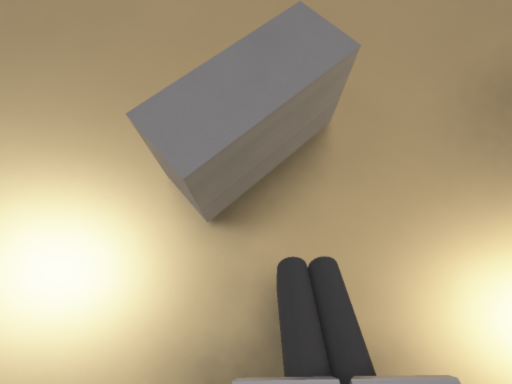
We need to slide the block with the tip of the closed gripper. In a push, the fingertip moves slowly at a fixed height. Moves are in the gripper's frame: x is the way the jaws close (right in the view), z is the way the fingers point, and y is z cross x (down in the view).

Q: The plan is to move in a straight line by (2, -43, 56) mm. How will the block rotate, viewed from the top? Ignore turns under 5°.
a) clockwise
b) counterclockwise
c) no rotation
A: b
